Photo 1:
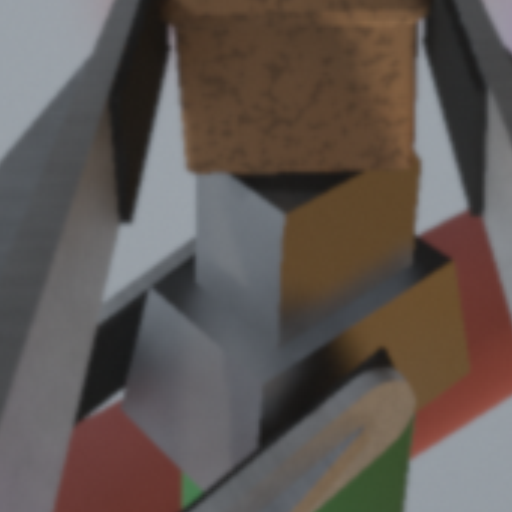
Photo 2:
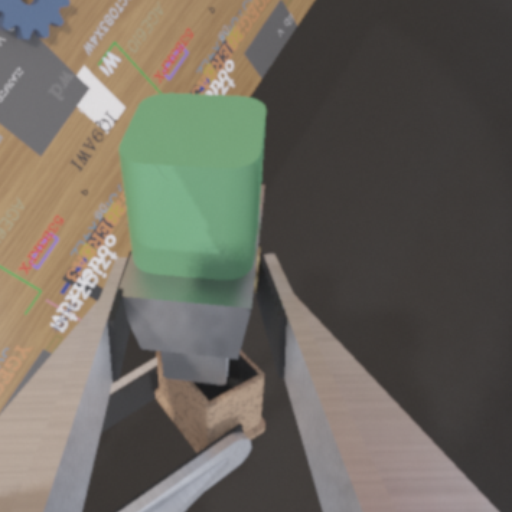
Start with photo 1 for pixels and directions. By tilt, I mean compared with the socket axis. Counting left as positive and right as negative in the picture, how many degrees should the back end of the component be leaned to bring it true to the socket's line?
-3°
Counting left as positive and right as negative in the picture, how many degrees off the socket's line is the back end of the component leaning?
3°
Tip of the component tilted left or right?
Right
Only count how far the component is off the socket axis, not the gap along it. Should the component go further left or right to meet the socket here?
left
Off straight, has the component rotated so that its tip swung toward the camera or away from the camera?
Away from the camera
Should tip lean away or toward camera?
toward
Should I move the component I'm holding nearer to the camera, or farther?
I should move it farther.
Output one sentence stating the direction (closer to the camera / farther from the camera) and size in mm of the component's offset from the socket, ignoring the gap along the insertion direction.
The component is 1.3 mm closer to the camera.
